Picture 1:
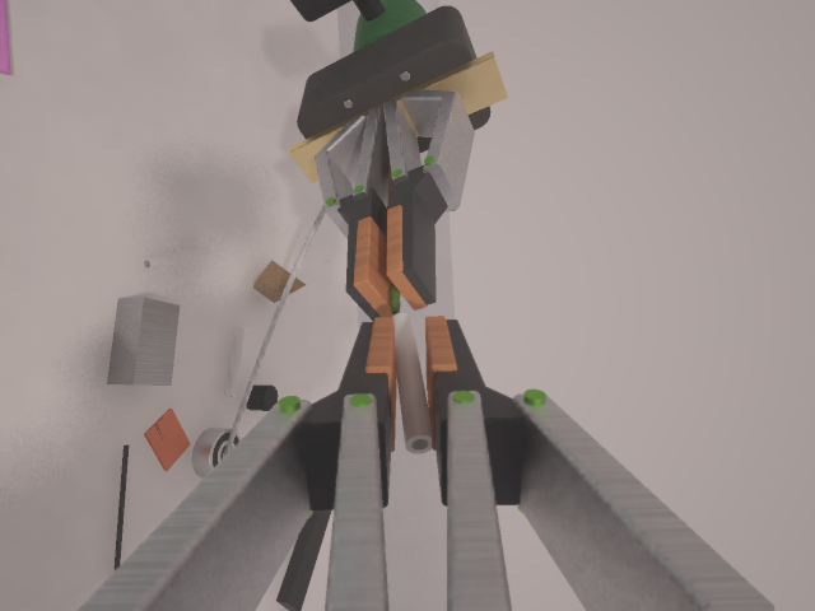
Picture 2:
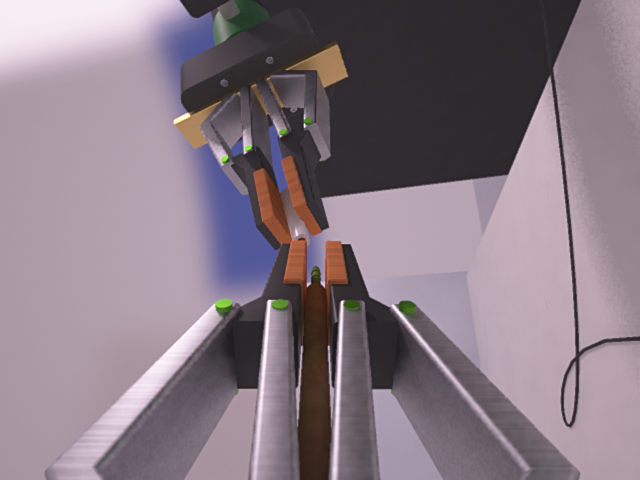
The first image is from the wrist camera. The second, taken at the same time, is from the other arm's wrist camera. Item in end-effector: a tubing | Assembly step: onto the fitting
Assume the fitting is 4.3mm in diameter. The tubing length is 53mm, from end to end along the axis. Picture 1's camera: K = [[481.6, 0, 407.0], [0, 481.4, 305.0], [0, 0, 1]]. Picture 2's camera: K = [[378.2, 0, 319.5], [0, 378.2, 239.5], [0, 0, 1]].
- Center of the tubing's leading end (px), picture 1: [401, 321]
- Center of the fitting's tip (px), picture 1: [395, 312]
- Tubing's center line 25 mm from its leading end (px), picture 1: [408, 370]
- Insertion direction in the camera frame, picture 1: [-0.01, -0.78, 0.62]
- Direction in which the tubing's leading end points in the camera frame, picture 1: [-0.11, -0.59, 0.80]
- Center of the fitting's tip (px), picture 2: [315, 269]
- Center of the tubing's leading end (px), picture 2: [301, 241]
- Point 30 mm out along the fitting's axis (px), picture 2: [316, 245]
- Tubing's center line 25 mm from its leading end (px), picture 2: [294, 217]
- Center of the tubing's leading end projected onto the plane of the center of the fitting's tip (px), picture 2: [300, 251]
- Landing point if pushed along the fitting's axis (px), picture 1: [401, 295]
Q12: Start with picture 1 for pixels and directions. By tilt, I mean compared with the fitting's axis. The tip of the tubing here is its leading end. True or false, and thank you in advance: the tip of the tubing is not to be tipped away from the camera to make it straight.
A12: True
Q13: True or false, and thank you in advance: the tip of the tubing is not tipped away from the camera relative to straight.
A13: False
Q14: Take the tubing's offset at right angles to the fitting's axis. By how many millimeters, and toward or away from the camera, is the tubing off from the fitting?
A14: 11 mm toward the camera.
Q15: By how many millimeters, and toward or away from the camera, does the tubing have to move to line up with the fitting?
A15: 11 mm away from the camera.
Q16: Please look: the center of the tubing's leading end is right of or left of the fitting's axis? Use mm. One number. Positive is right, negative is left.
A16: 2
